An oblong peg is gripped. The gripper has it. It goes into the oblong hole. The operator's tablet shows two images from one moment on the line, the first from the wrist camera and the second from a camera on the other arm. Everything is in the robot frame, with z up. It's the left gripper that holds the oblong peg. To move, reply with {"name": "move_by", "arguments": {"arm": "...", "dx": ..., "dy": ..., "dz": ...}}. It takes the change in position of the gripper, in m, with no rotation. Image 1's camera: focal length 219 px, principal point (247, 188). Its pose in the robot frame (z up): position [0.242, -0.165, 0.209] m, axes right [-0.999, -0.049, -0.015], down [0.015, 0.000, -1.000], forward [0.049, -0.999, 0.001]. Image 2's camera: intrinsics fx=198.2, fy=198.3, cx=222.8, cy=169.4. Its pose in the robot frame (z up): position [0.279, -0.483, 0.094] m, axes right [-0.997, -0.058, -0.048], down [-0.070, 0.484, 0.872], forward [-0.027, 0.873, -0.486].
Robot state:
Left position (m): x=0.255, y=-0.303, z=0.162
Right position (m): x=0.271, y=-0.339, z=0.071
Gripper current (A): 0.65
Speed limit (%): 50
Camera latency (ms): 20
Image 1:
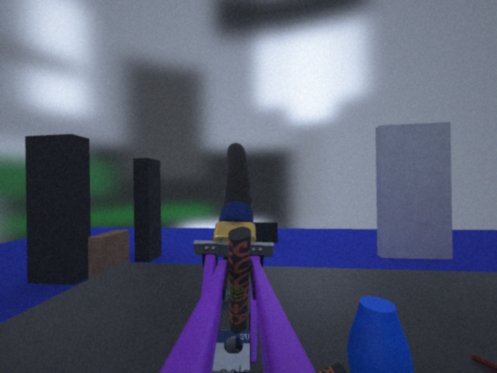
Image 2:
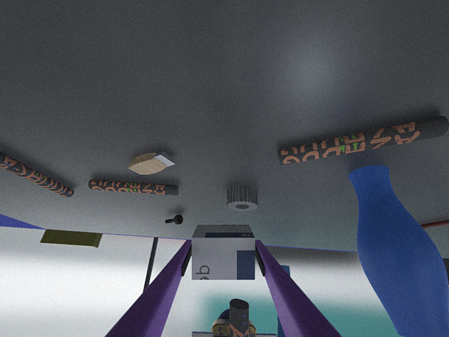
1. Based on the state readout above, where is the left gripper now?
x=0.255, y=-0.303, z=0.162
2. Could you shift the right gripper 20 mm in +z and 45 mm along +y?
{"name": "move_by", "arguments": {"arm": "right", "dx": 0.000, "dy": 0.045, "dz": 0.020}}
